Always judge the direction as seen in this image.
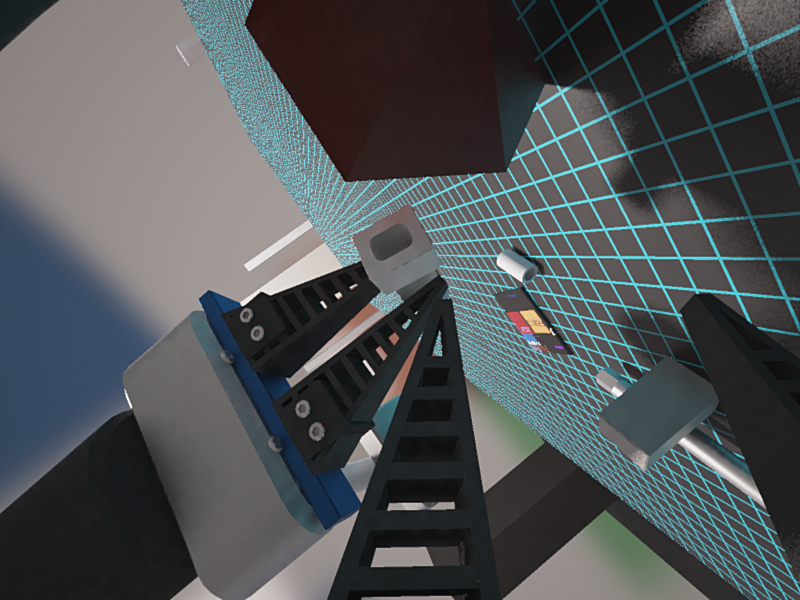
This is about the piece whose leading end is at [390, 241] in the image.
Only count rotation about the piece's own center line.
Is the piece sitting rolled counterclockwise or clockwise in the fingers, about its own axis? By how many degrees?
clockwise, 13 degrees
